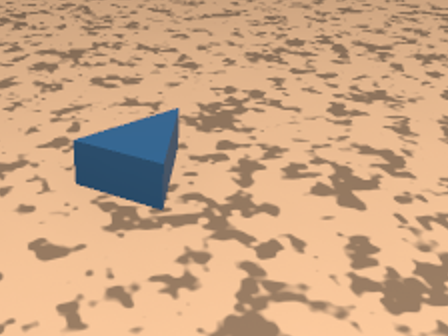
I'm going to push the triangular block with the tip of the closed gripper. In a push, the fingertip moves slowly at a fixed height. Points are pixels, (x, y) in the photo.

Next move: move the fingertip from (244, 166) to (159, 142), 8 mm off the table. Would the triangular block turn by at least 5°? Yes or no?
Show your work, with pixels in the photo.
In the photo, it goes mostly left.
The center of mass is at (139, 157).
The push's line passes above the center of mass.
Pushing left, above the center of mass, turns it counterclockwise.
Answer: Yes
